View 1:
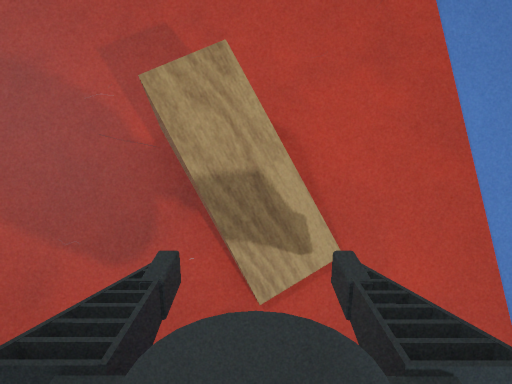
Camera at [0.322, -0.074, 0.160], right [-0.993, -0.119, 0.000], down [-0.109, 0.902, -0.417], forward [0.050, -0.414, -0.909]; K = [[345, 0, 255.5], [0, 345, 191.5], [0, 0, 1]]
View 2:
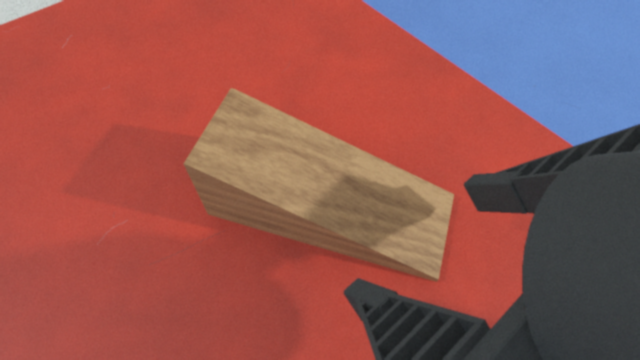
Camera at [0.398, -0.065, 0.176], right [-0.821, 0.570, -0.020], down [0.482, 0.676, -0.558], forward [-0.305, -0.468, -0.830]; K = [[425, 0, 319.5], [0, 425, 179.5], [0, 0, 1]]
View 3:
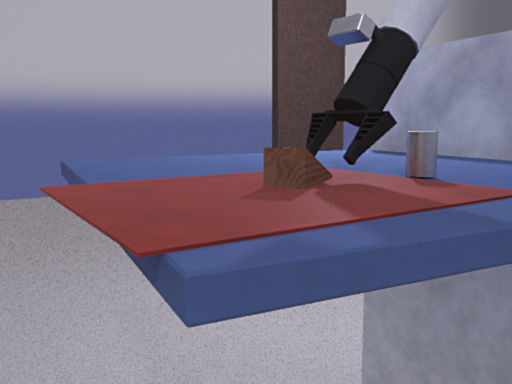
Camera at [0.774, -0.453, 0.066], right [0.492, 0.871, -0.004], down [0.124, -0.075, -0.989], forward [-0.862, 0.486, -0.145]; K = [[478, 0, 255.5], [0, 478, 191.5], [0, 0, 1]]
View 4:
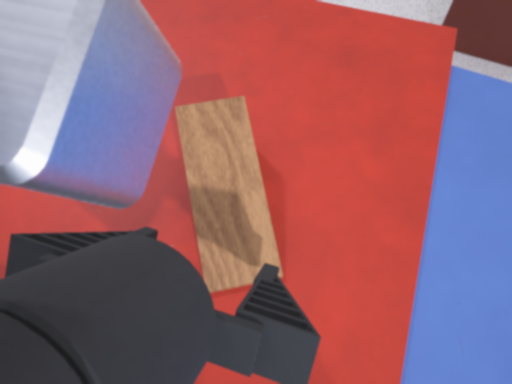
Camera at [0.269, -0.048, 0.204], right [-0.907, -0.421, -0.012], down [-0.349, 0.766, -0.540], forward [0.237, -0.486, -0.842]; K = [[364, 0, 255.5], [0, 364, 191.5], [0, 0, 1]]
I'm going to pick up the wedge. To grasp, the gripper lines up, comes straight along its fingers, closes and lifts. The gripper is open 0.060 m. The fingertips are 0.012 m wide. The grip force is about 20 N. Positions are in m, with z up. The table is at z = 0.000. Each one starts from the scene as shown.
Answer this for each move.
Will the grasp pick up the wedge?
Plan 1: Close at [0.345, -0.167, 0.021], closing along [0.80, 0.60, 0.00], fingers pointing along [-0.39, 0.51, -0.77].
Yes
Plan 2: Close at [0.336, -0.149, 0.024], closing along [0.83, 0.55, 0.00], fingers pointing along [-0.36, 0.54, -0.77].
Yes
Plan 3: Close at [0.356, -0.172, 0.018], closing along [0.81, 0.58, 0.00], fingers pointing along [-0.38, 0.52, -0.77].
Yes
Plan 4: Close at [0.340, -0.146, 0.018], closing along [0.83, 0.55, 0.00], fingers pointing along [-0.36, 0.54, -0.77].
Yes
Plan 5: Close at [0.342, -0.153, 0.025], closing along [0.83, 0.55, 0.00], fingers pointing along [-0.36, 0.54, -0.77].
Yes
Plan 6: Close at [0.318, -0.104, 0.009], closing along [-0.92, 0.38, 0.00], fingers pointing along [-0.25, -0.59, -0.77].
No
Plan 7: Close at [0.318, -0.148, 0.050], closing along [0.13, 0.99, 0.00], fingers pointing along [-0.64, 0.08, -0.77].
No
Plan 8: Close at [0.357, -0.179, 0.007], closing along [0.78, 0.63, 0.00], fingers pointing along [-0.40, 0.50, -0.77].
Yes
